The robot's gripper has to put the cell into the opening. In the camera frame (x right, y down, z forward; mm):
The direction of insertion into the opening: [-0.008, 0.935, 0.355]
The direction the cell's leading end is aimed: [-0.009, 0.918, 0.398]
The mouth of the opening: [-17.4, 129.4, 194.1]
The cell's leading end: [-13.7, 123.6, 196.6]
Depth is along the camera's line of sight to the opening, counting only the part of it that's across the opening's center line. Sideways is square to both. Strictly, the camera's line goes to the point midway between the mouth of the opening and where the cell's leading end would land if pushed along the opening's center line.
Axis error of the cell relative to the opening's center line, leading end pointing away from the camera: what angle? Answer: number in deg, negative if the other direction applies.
3
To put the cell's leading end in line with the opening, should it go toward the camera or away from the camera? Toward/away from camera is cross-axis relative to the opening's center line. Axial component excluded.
toward
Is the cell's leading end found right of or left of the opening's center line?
right
